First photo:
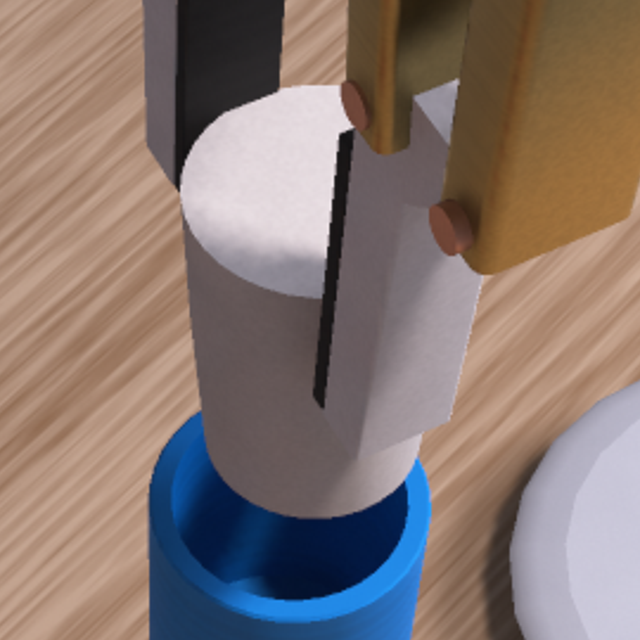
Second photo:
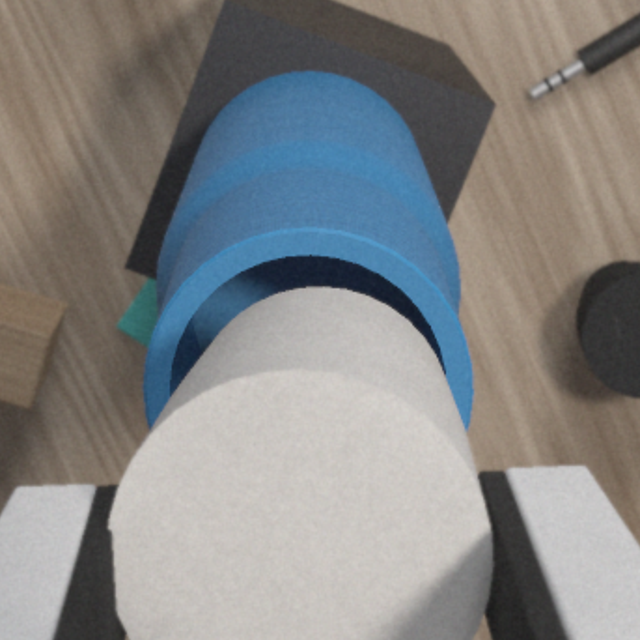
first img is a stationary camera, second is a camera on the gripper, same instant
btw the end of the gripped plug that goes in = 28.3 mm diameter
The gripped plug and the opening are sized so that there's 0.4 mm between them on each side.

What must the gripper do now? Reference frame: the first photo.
Tilt the gripped plug's back end 2° to the near side, pivoting on its leading end. Shift the gripped plug 2 mm left. Then slide it straight in.
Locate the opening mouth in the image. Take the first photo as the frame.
(289, 498)
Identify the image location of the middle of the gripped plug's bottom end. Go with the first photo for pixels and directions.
(312, 430)
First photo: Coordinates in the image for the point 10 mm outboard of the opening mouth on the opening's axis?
(293, 453)
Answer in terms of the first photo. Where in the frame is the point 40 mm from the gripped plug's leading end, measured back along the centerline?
(323, 201)
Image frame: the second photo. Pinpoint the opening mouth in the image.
(308, 391)
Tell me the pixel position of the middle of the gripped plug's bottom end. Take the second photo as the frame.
(320, 414)
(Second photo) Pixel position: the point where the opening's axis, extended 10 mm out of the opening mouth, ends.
(308, 416)
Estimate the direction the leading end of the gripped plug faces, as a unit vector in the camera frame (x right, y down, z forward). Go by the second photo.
[0.06, -0.20, 0.98]
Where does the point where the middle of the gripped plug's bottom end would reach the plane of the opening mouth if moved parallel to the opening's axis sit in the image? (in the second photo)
(319, 376)
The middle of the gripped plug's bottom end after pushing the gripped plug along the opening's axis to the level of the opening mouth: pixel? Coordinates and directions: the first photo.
(306, 501)
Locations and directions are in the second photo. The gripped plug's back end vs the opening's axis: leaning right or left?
Left
